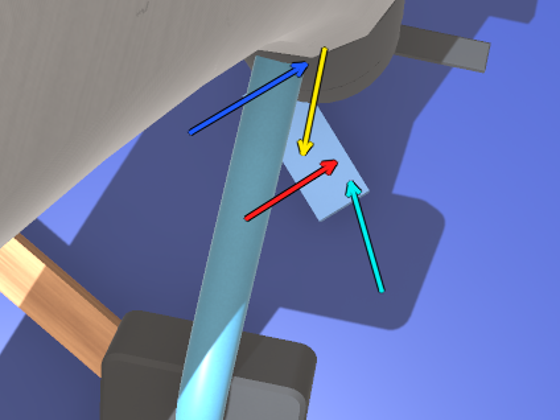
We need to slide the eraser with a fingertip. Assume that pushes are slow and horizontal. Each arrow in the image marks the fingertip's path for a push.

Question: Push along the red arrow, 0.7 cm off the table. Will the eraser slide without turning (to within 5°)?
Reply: No
